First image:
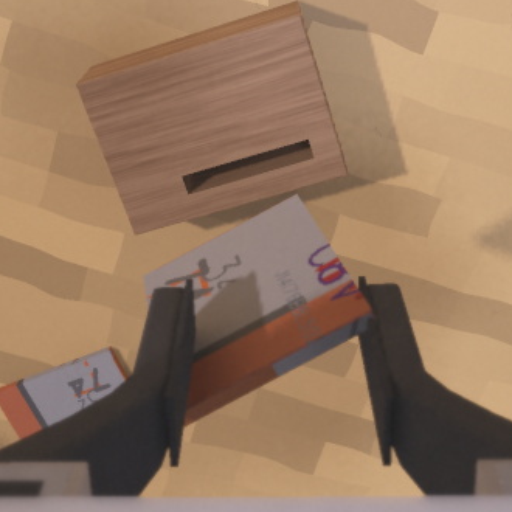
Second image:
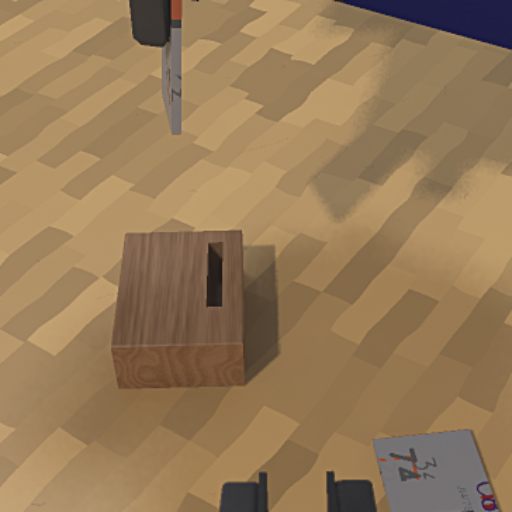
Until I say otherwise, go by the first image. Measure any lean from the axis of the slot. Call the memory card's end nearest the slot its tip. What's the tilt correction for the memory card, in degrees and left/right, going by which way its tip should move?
12° right
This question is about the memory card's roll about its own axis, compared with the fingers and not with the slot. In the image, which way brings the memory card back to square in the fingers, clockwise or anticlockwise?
clockwise
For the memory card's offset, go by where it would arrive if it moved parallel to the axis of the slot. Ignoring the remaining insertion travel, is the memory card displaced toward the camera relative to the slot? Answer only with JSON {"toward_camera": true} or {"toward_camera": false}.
{"toward_camera": true}
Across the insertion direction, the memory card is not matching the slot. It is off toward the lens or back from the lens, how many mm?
Toward the lens, 7 mm.
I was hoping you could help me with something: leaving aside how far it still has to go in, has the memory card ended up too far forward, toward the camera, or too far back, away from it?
forward
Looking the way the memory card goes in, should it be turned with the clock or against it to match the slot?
With it
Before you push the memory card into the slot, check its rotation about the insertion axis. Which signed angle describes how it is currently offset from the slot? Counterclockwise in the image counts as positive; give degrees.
+9°
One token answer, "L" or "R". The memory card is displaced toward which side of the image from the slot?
L
